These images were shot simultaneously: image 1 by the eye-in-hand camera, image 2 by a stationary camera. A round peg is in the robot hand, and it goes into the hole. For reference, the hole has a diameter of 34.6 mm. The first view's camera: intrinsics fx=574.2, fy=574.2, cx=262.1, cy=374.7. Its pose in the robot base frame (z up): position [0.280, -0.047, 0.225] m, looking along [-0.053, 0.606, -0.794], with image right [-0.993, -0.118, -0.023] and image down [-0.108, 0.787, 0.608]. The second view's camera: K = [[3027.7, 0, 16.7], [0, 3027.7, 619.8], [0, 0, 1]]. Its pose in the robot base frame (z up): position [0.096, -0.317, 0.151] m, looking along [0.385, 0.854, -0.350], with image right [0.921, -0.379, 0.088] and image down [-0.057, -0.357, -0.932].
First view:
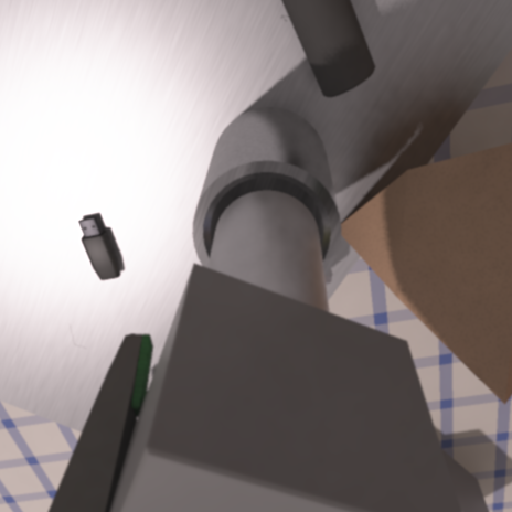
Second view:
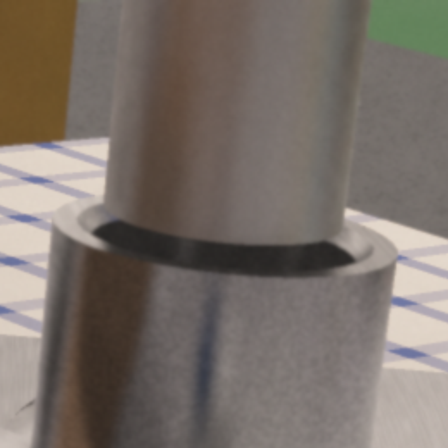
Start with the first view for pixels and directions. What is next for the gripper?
It's lined up and straight, so guide it straight in.
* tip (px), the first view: (267, 241)
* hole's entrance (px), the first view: (266, 236)
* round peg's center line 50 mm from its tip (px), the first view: (263, 334)
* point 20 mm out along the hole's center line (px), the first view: (265, 266)
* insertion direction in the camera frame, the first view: [0.02, -0.61, 0.79]
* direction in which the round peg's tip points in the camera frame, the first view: [0.02, -0.61, 0.79]
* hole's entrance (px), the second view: (225, 232)
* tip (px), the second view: (223, 214)
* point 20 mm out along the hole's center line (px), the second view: (242, 79)
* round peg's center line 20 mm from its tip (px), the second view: (240, 60)
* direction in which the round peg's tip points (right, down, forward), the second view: [-0.09, 0.93, 0.35]
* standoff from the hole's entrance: 2 mm
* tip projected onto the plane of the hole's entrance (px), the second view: (221, 231)
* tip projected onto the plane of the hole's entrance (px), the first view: (267, 238)

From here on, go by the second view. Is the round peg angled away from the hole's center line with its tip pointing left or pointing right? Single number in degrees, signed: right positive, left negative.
0
